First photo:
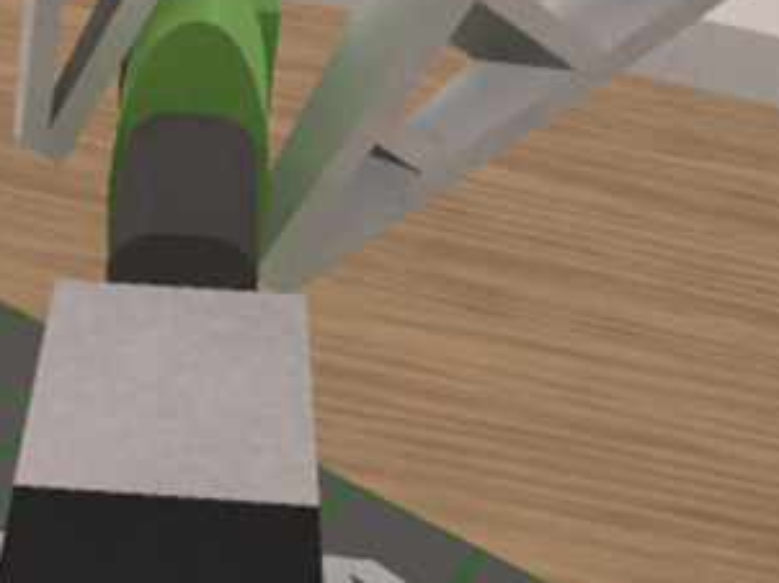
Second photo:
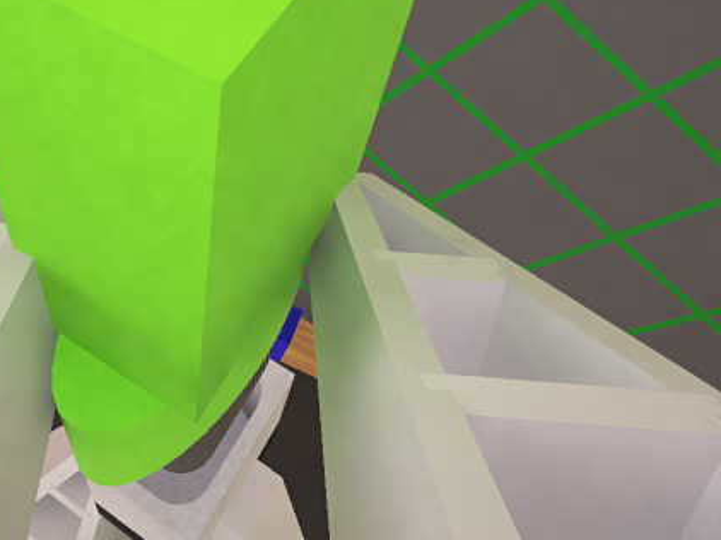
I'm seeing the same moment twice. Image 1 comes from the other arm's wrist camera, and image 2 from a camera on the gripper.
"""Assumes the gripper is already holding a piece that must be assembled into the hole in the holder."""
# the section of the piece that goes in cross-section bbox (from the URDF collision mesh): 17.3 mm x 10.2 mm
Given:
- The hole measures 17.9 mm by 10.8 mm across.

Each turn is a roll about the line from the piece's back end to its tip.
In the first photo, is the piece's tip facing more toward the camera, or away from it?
Toward

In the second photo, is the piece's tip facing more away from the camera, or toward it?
Away

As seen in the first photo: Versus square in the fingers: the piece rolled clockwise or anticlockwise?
Anticlockwise
